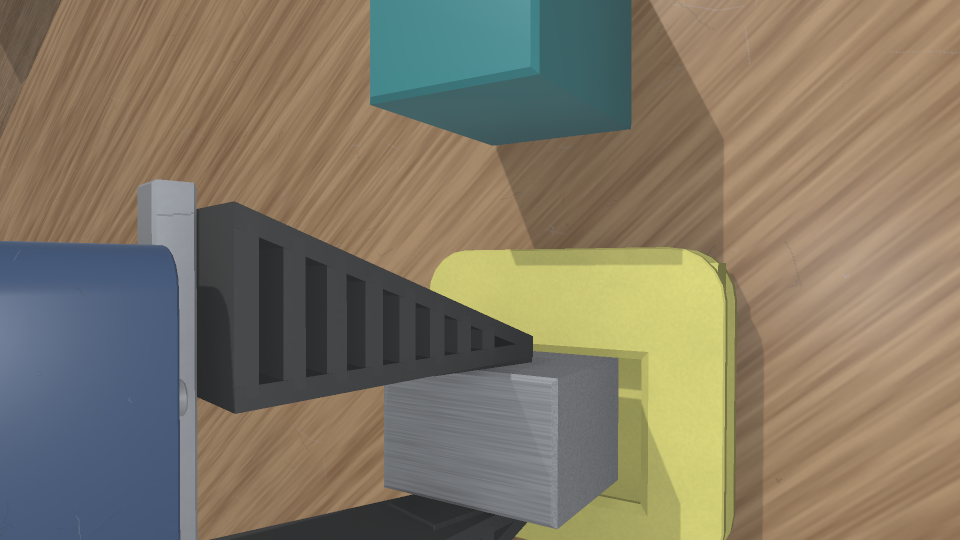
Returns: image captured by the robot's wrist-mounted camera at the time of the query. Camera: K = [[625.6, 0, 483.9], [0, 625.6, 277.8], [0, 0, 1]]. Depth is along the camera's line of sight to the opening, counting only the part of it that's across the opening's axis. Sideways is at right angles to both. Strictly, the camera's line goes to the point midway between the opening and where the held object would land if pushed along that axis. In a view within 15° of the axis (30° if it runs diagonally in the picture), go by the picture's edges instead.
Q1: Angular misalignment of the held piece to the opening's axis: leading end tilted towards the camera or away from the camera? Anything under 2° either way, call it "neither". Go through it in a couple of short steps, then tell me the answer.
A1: If it were straight, the held piece would be seen about 29° from end-on
It's seen about 29° from end-on
Its back end leans 29 - 29 = 0°
So: neither

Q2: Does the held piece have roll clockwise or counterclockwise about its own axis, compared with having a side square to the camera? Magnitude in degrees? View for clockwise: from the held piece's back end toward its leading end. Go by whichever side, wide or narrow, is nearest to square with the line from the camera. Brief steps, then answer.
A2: Across its leading end, its midline runs from x=537, y=459 to x=538, y=354
Square to the camera, that would run from x=558, y=458 to x=518, y=358
So it's rolled about 26° clockwise
So: 26° clockwise

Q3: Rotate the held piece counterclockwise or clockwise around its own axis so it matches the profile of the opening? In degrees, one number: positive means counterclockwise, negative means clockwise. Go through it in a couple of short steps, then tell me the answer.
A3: Across its leading end, its midline runs from x=537, y=459 to x=538, y=354
Matched to the opening, that would run from x=537, y=459 to x=538, y=354
So it's rolled about 0°
So: 0

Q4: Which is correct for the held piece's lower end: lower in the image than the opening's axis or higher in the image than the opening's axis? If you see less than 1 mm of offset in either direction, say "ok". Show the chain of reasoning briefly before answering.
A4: Leading end at x=538, y=407, opening at x=545, y=420
Gap along the axis ≈ 0.3 mm
Pushed straight in, it lands at x=538, y=407
Its miss has a component of 14.6 px up in the image
Scale that way ≈ 4.16 px/mm
Offset = 14.6 / 4.16 = 3.5 mm
So: higher

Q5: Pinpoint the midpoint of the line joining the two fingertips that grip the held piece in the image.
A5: x=507, y=420

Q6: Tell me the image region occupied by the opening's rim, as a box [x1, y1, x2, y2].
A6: [464, 346, 639, 506]

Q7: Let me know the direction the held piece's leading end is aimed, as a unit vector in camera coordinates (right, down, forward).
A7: [0.53, -0.01, 0.85]
